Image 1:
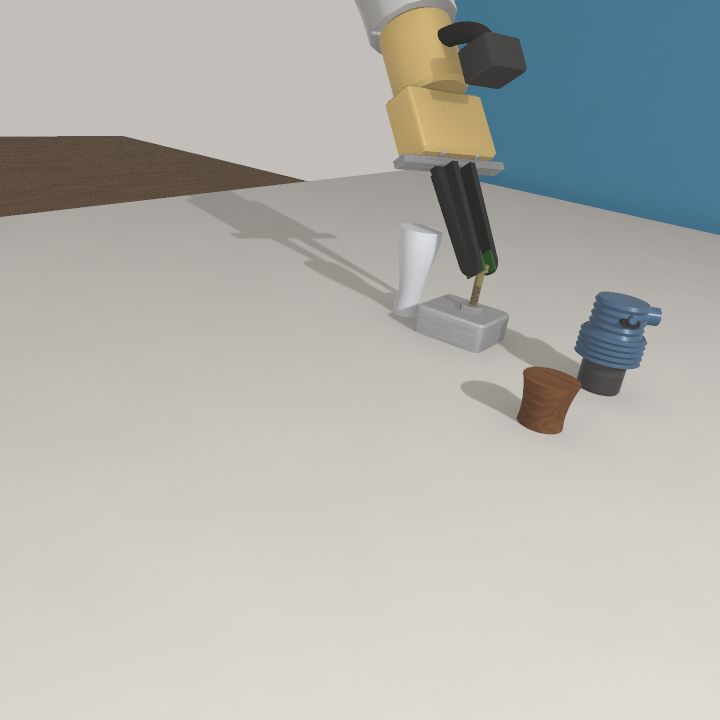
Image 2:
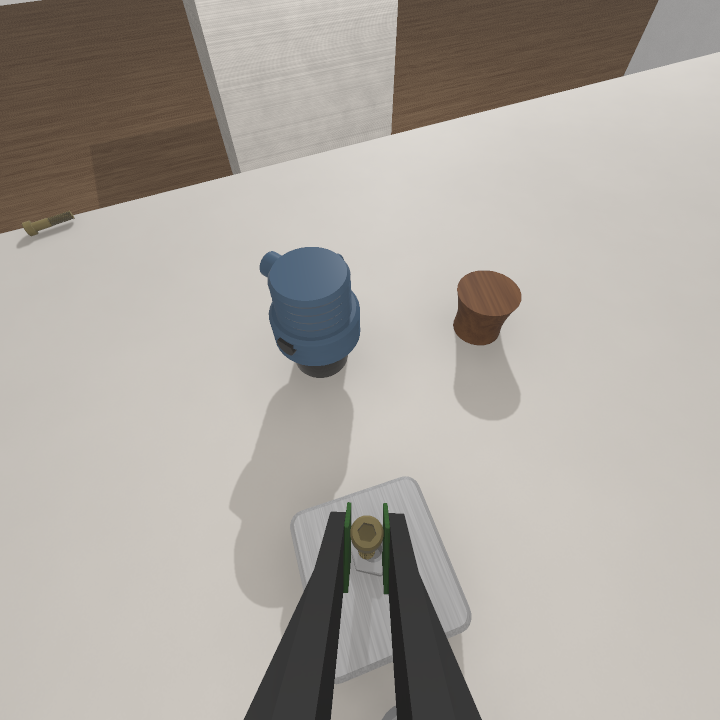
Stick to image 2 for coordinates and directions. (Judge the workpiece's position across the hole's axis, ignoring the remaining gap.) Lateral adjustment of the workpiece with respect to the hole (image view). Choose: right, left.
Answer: Right
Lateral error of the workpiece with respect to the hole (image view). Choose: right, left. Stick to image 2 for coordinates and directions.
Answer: Left
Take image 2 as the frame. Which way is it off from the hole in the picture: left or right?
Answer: Left
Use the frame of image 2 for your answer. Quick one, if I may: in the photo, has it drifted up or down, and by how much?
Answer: Down, 0.6 mm
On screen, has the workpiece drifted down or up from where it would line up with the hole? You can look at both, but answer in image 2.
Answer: Down
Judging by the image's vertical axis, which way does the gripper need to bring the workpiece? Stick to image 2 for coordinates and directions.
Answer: Up
